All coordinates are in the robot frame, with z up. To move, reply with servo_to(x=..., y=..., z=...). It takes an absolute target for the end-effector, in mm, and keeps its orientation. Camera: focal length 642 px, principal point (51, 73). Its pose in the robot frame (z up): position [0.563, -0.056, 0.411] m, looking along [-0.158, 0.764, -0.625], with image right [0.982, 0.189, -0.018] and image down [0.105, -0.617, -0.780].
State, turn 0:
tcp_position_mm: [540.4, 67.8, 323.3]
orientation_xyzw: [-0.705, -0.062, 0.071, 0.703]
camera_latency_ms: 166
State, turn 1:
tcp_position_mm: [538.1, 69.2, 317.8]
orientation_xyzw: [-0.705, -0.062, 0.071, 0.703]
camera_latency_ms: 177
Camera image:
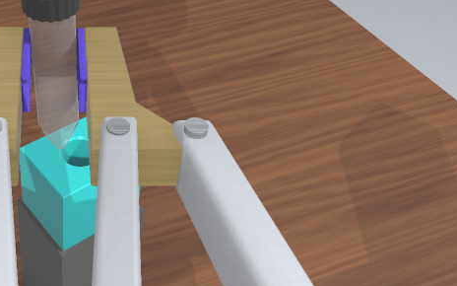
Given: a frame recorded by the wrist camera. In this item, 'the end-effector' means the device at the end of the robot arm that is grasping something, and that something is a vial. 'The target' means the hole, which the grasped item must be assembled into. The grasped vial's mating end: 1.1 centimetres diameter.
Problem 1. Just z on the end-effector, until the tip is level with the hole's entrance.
servo_to(x=538.1, y=69.2, z=300.0)
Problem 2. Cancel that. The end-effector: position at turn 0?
[540.4, 67.8, 323.3]
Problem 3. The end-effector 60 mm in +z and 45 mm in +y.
servo_to(x=538.1, y=114.2, z=377.8)
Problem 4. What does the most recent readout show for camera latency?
177 ms
